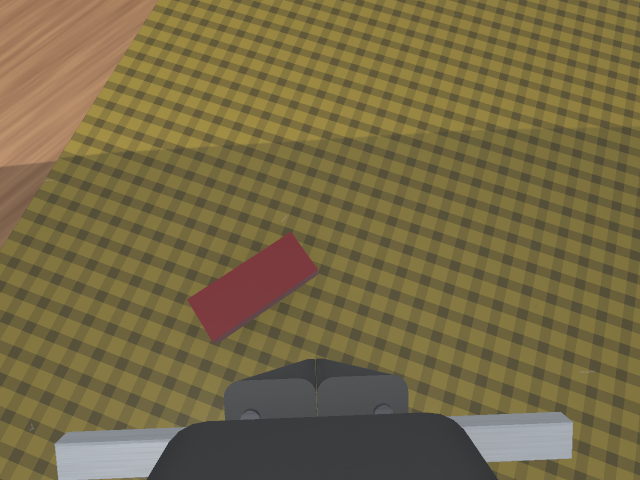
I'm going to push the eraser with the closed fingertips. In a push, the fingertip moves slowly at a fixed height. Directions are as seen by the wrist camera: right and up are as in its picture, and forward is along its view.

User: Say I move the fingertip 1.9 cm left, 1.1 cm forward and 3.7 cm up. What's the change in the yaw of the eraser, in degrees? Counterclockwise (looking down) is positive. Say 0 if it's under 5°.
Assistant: 32
